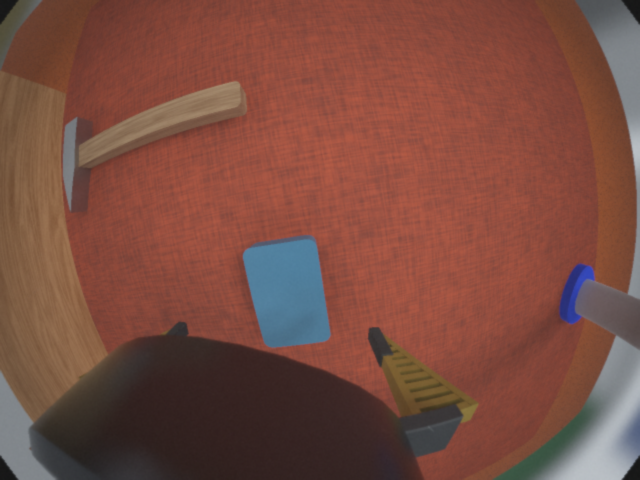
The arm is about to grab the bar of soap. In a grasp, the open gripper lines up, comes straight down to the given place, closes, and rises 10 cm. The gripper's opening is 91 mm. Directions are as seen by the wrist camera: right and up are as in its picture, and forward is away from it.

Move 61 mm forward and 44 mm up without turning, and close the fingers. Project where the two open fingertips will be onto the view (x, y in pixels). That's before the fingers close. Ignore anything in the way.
(226, 241) and (352, 241)

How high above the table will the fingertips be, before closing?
12 mm

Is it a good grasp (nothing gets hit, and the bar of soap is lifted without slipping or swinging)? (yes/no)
no
